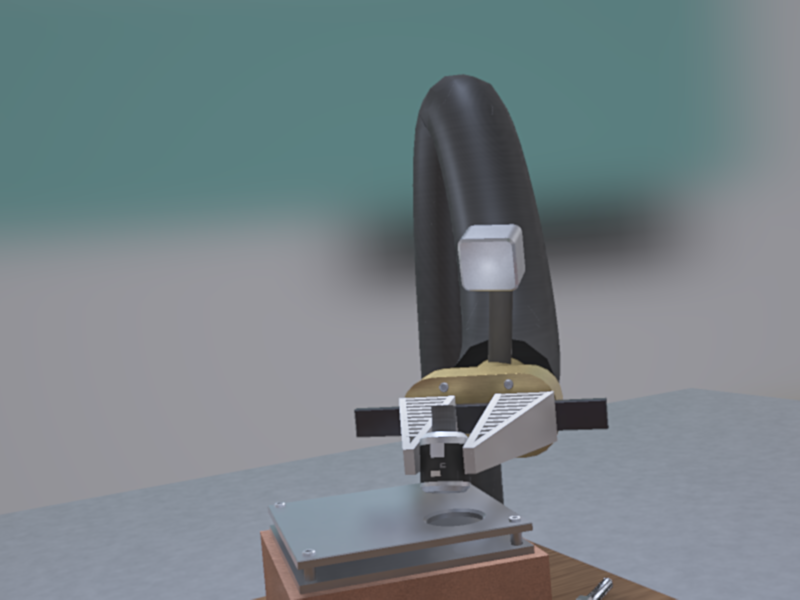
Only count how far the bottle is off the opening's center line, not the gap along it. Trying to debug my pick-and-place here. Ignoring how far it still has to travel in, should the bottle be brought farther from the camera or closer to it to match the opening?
Farther
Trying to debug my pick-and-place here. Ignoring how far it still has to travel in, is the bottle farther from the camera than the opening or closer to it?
Closer
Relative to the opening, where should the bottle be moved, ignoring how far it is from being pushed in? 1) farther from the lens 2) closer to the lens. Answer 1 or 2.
1
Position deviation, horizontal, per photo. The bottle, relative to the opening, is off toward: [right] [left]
Left
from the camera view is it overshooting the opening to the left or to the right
to the left
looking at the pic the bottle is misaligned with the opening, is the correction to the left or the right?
to the right
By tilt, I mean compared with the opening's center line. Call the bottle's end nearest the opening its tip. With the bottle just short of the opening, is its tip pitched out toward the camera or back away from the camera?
Out toward the camera
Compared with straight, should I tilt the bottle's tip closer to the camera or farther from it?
Farther from the camera.
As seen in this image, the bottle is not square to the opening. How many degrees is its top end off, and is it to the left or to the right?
3 degrees, to the right
